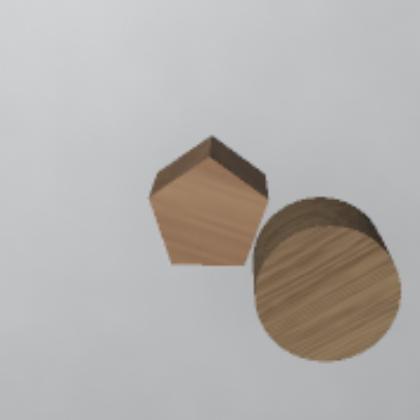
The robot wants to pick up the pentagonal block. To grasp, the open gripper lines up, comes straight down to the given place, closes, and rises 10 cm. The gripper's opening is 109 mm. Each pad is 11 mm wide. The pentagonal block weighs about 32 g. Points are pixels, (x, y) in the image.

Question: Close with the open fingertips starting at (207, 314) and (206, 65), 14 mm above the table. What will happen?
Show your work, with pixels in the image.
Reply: Way in: clear.
The fingers overlap it by 24 mm from their tips.
Width at the pads: 44 mm
Once gripped, the pads press on it head-on.
Weight: about 32 g
Center of mass: (210, 203), 3 mm horizontally from the middle of where it's gripped
The pads can hold that.
Answer: It's held firmly, and lifts cleanly.
